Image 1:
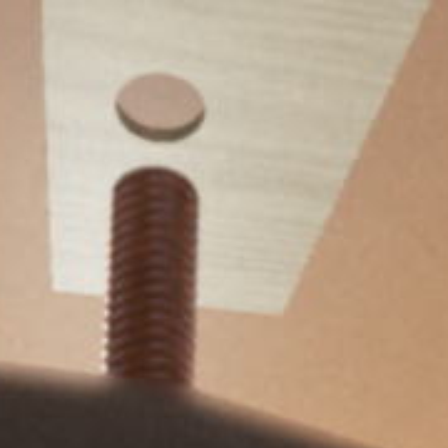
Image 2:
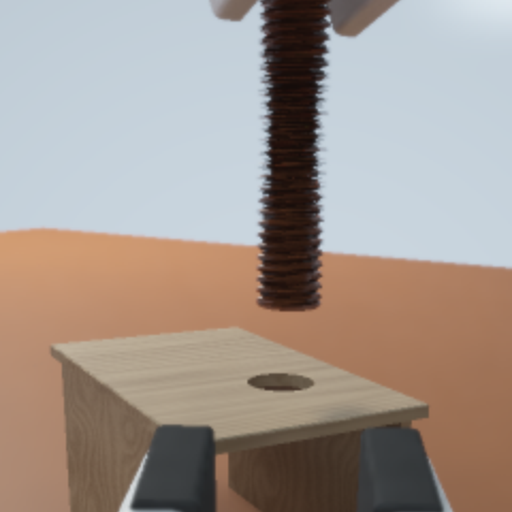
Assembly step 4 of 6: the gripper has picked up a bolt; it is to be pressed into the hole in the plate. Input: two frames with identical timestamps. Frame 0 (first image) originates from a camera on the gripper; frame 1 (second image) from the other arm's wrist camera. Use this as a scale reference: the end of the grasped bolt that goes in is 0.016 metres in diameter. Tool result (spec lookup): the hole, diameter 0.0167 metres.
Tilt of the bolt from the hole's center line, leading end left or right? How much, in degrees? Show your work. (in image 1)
Leading end at (155, 195)
30 mm back along its center line: (149, 350)
If it were straight, that would be at (147, 351)
The difference has a component of 2.0 px right
At about 5.95 px/mm, that's 2.0 / 5.95 = 0.3 mm
Its tail end leans asin(0.3 / 30) = 1° that way, so its leading end points left
=> left, 1 degree

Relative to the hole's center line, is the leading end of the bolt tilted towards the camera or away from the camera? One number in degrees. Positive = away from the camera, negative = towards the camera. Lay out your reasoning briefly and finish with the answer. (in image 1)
If it were straight, the bolt would be seen about 53° from end-on
It's seen about 52° from end-on
Its tail end leans 53 - 52 = 1° towards the camera, so its leading end points away from the camera
=> 1

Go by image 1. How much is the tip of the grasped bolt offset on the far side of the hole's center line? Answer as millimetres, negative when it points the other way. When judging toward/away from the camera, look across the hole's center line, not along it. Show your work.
Image 1: leading end at (155, 195), hole at (160, 109)
Image 2: leading end at (288, 305), hole at (281, 382)
Let g be the gap along the axis, d the offset away from image 1's camera, and s the offset to the right in image 1
s ≈ -0.1 mm
In image 1 it looks 13.0 mm out along the axis: 0.74 g + 0.67 d = 13.0
In image 2 it looks 18.3 mm out along the axis: 0.96 g + 0.22 d - 0.15 s = 18.3
Solving: g = 19.5 mm, d = -2.2 mm
=> -2.2
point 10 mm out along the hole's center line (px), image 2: (281, 342)
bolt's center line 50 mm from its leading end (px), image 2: (294, 79)
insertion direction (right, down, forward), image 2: [-0.03, 0.95, 0.30]
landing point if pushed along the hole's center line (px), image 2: (286, 384)
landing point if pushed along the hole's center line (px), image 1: (160, 100)
